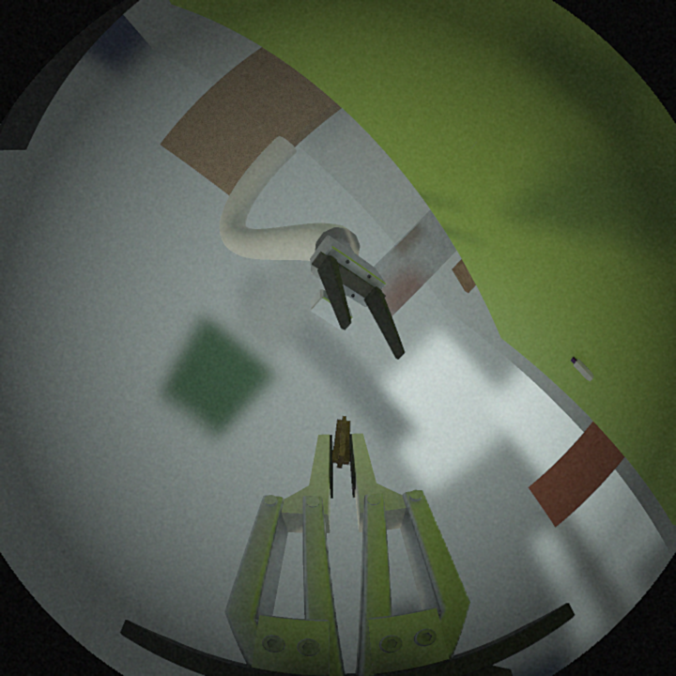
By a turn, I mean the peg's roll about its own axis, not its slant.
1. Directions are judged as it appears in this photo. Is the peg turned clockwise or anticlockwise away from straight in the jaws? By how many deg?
9.4 degrees clockwise
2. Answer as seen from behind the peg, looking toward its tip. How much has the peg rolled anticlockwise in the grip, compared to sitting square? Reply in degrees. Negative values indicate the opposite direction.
-9.4
